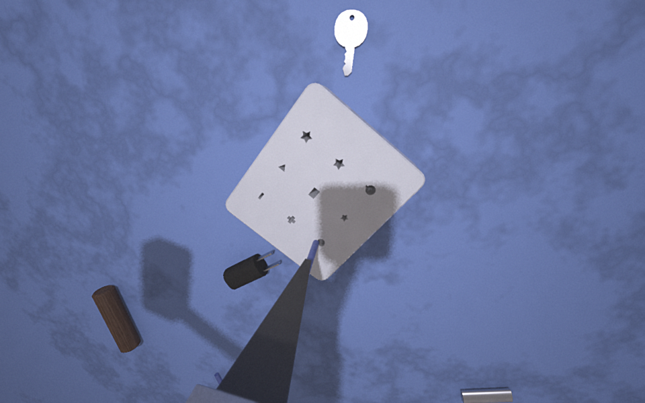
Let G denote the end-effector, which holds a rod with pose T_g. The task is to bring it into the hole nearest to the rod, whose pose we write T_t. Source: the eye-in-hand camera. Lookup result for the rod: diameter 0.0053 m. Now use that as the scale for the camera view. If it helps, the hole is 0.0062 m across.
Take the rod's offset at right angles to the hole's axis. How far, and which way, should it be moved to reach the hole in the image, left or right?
3.7 mm right
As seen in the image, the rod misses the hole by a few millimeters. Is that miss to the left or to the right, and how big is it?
To the left, 3.7 mm
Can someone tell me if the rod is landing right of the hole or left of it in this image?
It's landing left of it.
